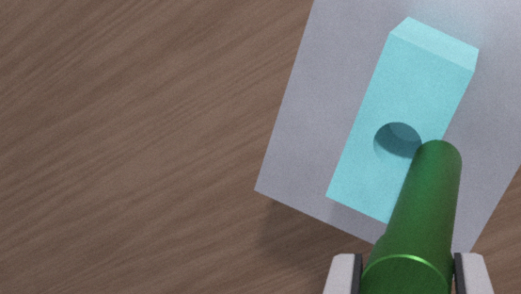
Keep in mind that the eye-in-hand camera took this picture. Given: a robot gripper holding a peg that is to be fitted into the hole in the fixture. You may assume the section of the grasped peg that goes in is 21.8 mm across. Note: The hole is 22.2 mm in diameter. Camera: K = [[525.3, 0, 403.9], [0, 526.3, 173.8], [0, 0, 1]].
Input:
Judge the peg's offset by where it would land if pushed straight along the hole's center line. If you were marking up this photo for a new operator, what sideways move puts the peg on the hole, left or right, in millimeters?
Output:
Left, 19 mm

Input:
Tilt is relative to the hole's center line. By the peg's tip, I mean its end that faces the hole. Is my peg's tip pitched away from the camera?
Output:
Yes.

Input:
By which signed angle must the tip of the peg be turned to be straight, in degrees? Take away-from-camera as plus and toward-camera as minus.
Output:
-2°

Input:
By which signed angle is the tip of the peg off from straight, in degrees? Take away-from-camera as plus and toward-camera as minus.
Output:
+2°
